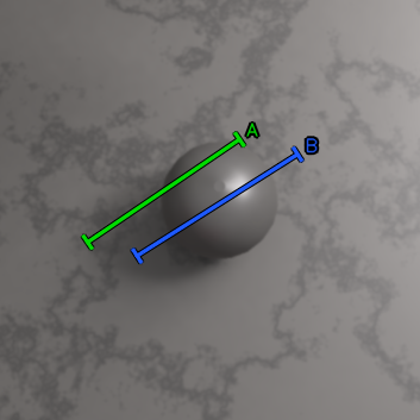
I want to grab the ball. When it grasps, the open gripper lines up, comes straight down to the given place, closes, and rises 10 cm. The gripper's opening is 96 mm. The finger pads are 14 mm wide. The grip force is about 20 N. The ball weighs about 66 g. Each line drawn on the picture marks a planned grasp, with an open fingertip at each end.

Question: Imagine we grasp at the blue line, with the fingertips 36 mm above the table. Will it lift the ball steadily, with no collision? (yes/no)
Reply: yes
